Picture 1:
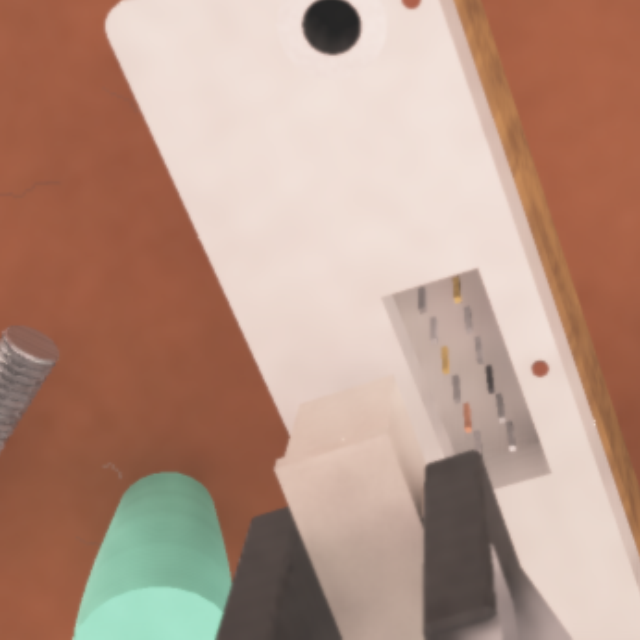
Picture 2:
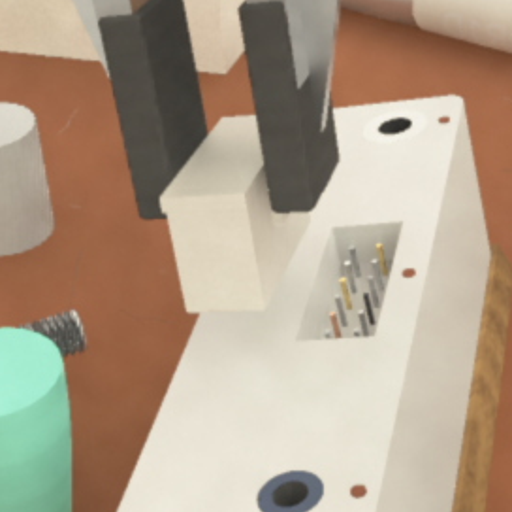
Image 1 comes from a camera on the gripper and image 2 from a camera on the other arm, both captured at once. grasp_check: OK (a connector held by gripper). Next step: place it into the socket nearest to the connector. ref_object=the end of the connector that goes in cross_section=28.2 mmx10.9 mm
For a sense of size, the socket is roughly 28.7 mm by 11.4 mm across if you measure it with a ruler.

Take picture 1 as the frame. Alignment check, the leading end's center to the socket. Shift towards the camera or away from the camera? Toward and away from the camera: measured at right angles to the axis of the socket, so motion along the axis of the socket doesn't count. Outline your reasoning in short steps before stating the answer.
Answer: Picture 1: leading end at (388, 499), socket at (469, 388)
Picture 2: leading end at (252, 266), socket at (351, 278)
Let g be the gap along the axis, d the offset away from picture 1's camera, and s the offset to the right in picture 1
s ≈ -9.3 mm
In picture 1 it looks 11.7 mm out along the axis: 0.53 g + 0.85 d + 0.06 s = 11.7
In picture 2 it looks 5.0 mm out along the axis: 0.84 g - 0.44 d - 0.32 s = 5.0
Solving: g = 7.5 mm, d = 9.7 mm
So: Towards
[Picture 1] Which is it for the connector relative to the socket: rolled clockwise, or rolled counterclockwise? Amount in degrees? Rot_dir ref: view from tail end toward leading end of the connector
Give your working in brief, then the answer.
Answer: Across its leading end, its midline runs from (343, 513) to (434, 485)
Matched to the socket, that would run from (343, 513) to (434, 485)
So it's rolled about 0°
So: 0°
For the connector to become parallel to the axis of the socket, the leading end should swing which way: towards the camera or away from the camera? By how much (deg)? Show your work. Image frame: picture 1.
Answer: Leading end at (388, 499)
10 mm back along its center line: (385, 546)
If it were straight, that would be at (386, 559)
The difference has a component of 12.4 px towards the camera
At about 7.77 px/mm, that's 12.4 / 7.77 = 1.6 mm
Its tail end leans asin(1.6 / 10) = 9° that way, so its leading end points away from the camera
So: 9° towards
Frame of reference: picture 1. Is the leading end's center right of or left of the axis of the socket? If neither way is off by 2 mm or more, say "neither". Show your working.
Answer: Leading end at (388, 499), socket at (469, 388)
Gap along the axis ≈ 7.6 mm
Pushed straight in, it lands at (390, 459)
Its miss has a component of 79.4 px left
Scale that way ≈ 8.57 px/mm
Offset = 79.4 / 8.57 = 9.3 mm
So: Left
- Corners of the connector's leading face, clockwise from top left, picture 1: (299, 402), (393, 373), (474, 592), (384, 619)
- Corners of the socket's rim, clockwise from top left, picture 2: (331, 227), (403, 221), (374, 336), (294, 341)
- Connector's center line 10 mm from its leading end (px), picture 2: (240, 200)
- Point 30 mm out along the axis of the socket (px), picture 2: (306, 94)
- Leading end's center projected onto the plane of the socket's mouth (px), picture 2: (265, 309)
